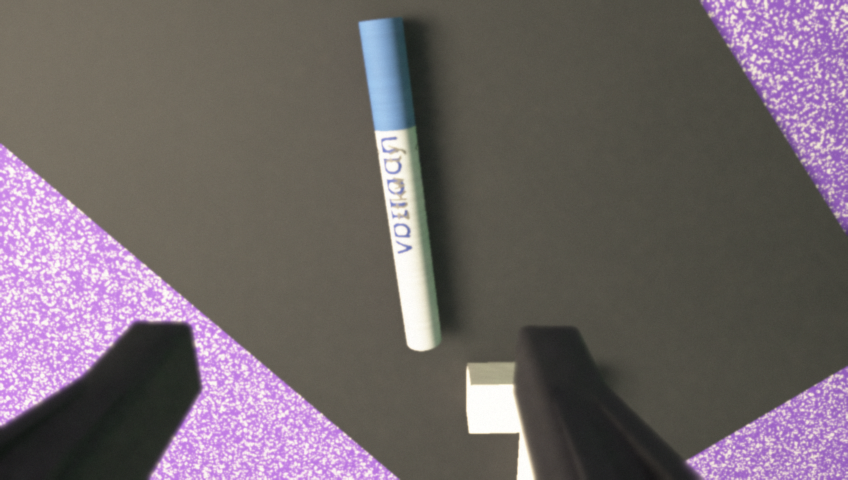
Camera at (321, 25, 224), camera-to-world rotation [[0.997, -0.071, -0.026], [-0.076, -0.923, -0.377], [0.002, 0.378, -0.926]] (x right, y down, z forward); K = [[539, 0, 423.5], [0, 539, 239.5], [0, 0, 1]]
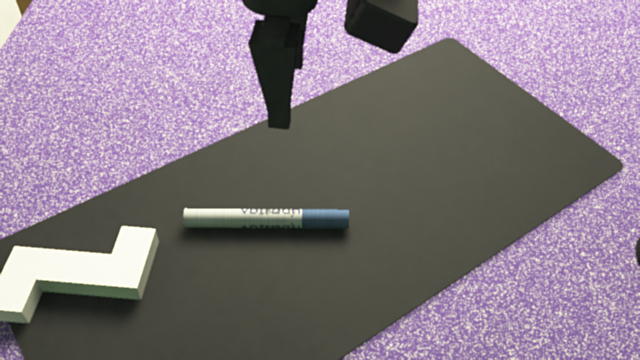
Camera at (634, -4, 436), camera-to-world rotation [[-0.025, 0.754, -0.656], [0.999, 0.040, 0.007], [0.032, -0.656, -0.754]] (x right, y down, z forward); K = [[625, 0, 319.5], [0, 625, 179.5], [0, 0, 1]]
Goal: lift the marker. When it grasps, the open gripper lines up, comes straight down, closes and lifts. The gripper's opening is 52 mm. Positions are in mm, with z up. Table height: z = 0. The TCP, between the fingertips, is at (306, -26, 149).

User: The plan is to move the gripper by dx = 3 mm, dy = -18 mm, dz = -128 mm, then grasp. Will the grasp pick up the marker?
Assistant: No.

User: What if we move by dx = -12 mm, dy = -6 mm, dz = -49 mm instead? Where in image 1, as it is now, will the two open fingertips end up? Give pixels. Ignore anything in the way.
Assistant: (230, 269) and (436, 272)

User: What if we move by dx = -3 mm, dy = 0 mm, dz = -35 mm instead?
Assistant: (246, 268) and (477, 271)
